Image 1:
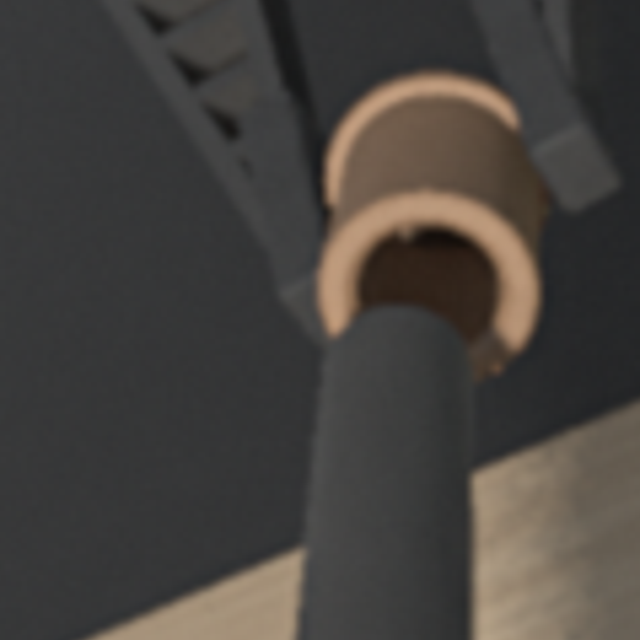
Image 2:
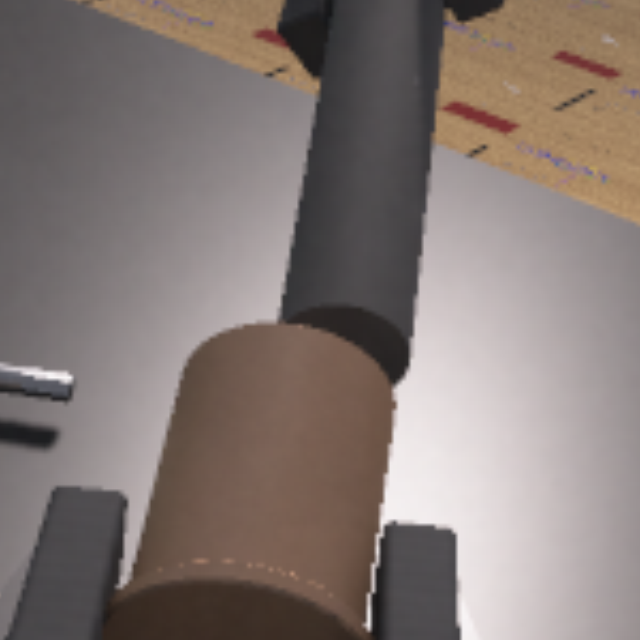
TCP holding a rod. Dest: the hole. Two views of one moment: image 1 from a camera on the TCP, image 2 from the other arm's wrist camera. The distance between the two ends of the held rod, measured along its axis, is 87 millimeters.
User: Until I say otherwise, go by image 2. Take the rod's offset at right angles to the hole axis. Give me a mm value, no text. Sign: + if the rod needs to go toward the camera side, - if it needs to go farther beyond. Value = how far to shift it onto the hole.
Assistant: 2.2
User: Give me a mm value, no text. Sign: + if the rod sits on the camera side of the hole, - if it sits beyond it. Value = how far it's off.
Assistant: -2.2
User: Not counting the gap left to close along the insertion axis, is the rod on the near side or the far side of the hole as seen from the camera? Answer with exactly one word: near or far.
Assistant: far
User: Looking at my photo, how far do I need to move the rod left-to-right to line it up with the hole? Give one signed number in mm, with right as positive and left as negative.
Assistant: -4.3 mm
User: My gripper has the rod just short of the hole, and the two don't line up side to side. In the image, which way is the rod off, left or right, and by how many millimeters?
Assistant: Right, 4.3 mm
